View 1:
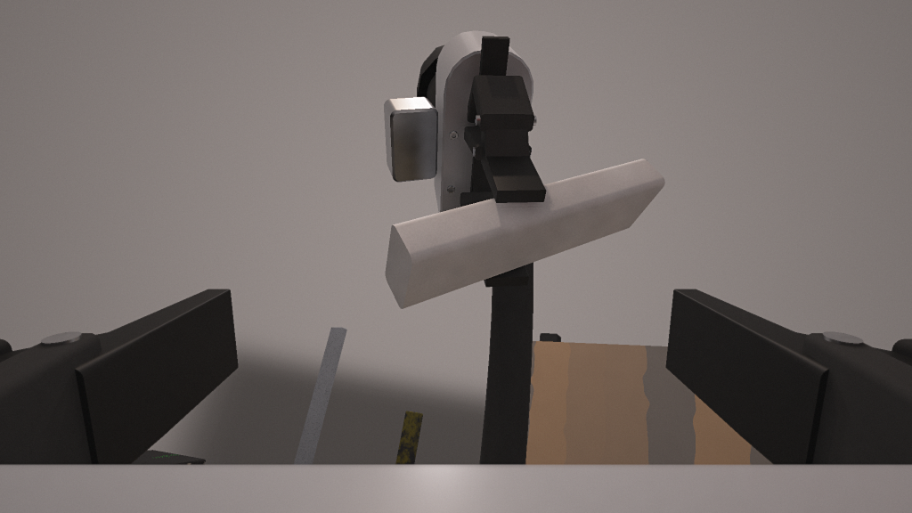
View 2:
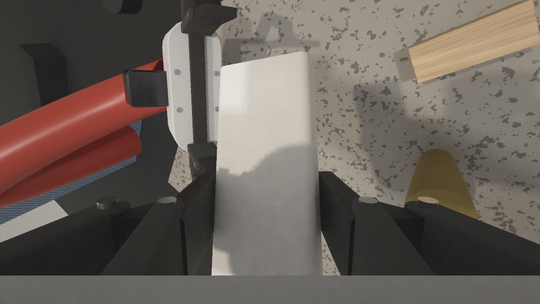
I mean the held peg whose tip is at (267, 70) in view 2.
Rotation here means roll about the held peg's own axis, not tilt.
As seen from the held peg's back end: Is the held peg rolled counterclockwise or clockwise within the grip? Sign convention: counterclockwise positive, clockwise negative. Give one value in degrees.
18.3

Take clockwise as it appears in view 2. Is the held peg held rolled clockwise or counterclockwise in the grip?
counterclockwise

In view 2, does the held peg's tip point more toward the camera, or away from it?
away
